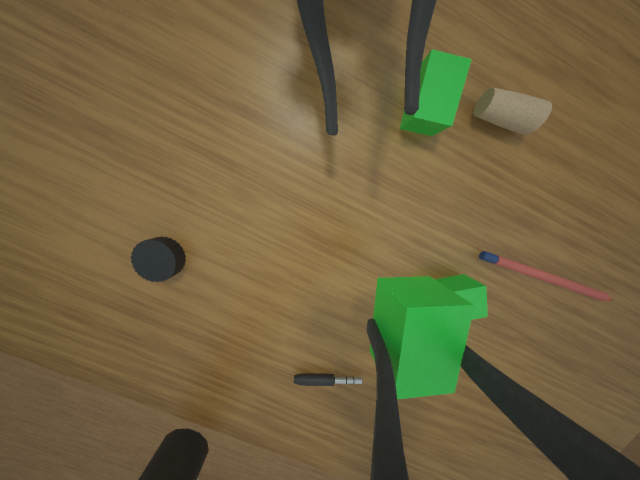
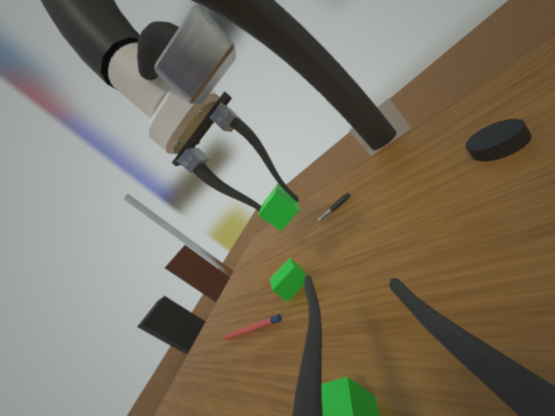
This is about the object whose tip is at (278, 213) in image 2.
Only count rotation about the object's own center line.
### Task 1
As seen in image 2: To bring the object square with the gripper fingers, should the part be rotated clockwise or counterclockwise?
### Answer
clockwise

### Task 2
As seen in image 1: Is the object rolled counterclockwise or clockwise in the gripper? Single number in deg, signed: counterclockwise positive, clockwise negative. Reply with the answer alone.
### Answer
8

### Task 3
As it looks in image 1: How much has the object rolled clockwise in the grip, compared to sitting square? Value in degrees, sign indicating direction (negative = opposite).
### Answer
-8

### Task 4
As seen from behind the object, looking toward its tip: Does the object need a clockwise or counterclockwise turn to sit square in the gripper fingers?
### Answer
counterclockwise

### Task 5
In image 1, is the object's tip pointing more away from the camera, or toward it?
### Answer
toward
